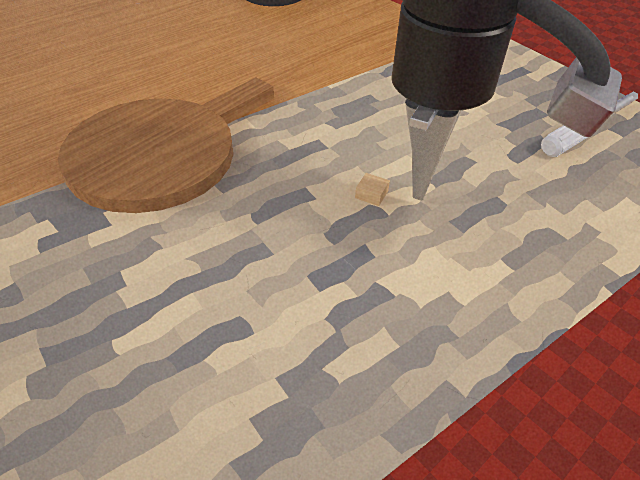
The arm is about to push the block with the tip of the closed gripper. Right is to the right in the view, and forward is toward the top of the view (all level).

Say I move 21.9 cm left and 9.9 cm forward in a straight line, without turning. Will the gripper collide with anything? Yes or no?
Yes
